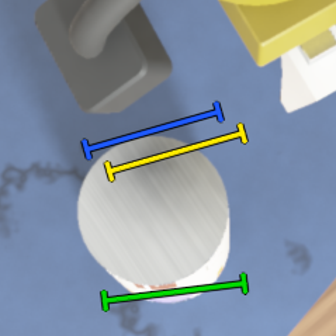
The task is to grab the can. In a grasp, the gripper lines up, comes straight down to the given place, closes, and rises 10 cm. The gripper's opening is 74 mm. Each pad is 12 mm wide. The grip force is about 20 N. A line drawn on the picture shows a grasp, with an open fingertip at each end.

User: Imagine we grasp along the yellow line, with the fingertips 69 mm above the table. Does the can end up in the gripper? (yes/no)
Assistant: no
